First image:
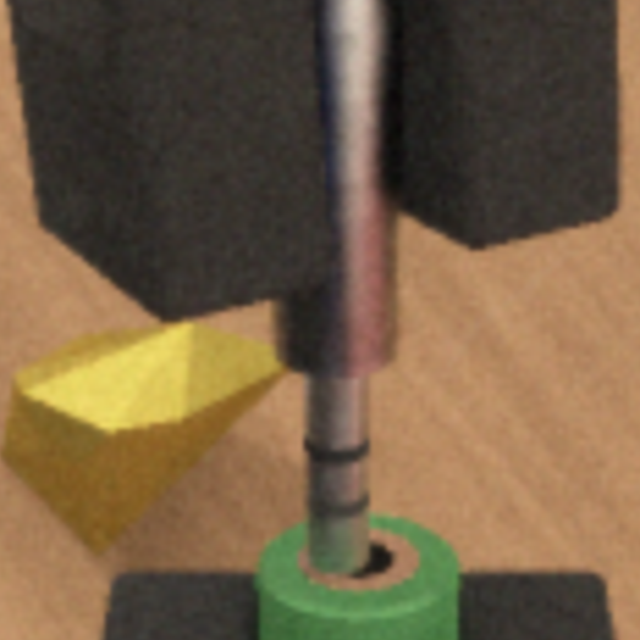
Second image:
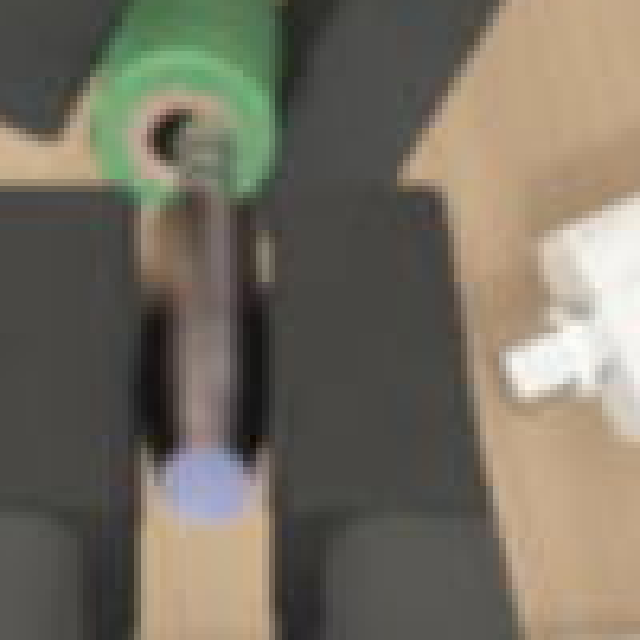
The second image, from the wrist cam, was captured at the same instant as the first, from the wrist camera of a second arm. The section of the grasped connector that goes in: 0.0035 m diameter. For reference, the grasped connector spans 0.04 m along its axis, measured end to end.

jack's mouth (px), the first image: (358, 559)
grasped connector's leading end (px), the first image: (338, 564)
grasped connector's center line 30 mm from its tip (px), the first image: (333, 57)
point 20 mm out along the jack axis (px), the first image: (358, 227)
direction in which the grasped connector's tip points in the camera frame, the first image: [0.00, 0.83, 0.56]
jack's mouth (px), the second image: (181, 139)
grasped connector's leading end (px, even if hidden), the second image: (205, 137)
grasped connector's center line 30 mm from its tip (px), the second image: (205, 384)
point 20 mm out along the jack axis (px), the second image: (164, 315)
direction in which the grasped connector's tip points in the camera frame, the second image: [0.00, -0.42, 0.91]
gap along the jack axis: 0 mm
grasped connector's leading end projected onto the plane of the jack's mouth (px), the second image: (205, 135)
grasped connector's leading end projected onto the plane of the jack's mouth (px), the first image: (338, 567)
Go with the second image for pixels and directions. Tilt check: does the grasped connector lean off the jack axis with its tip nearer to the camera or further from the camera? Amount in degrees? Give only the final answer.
further, 4°
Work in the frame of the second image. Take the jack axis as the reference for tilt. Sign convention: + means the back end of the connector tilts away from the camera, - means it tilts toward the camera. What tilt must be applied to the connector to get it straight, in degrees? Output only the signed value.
+4
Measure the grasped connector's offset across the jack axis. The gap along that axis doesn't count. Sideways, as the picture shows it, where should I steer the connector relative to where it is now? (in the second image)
Further left
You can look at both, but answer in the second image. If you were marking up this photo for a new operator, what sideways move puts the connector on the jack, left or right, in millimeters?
Left, 1 mm
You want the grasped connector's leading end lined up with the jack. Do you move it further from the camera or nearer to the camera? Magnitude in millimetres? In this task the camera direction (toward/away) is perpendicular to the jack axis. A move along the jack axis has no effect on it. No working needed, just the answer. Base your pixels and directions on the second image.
0 mm
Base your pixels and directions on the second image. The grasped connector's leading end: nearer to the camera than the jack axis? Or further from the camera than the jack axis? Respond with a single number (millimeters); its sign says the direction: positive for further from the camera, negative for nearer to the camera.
0
